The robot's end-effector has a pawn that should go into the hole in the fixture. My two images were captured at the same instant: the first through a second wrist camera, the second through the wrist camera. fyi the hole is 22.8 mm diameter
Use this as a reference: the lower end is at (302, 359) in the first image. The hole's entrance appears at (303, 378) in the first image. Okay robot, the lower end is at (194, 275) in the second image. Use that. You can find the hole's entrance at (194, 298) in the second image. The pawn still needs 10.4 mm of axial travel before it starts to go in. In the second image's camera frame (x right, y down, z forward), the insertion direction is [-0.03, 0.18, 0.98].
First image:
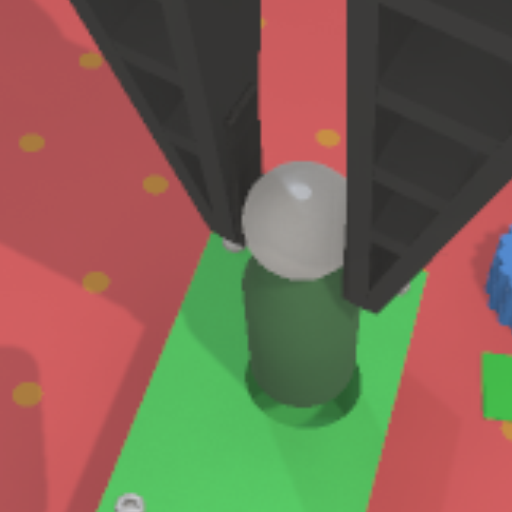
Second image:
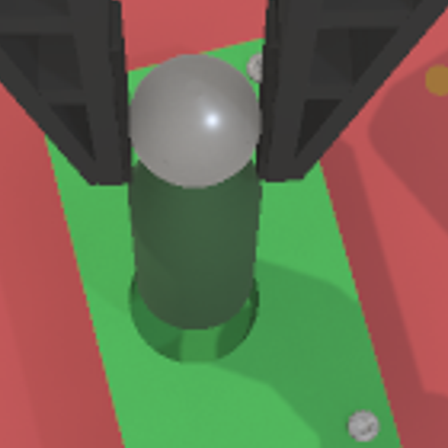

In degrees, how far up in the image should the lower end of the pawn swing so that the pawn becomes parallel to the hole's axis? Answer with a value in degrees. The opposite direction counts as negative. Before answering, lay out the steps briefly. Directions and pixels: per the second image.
Lower end at (194, 275)
50 mm back along its center line: (194, 143)
If it were straight, that would be at (207, 231)
The difference has a component of 90.7 px up in the image
At about 7.3 px/mm, that's 90.7 / 7.3 = 12.4 mm
Its tail end leans asin(12.4 / 50) = 14° that way, so its lower end points down in the image
Answer: 14

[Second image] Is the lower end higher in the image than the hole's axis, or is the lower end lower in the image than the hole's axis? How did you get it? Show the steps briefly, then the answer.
Lower end at (194, 275), hole at (194, 298)
Gap along the axis ≈ 10.4 mm
Pushed straight in, it lands at (192, 282)
Its miss has a component of 15.8 px up in the image
Scale that way ≈ 5.69 px/mm
Offset = 15.8 / 5.69 = 2.8 mm
Answer: higher

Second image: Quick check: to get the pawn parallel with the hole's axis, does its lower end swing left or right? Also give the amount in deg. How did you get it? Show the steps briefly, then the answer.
Lower end at (194, 275)
50 mm back along its center line: (194, 143)
If it were straight, that would be at (207, 231)
The difference has a component of 12.6 px left
At about 7.41 px/mm, that's 12.6 / 7.41 = 1.7 mm
Its tail end leans asin(1.7 / 50) = 2° that way, so its lower end points right
Answer: left, 2°
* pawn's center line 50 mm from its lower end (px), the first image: (302, 240)
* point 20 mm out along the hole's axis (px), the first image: (314, 318)
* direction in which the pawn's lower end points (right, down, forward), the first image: [0.00, 0.42, 0.91]
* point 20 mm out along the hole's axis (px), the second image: (198, 286)
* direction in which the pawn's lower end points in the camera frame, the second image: [0.00, 0.42, 0.91]
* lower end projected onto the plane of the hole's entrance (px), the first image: (297, 389)

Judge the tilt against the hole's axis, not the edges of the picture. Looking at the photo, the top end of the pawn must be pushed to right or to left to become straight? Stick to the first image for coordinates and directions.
right

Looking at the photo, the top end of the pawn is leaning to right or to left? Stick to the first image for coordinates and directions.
left
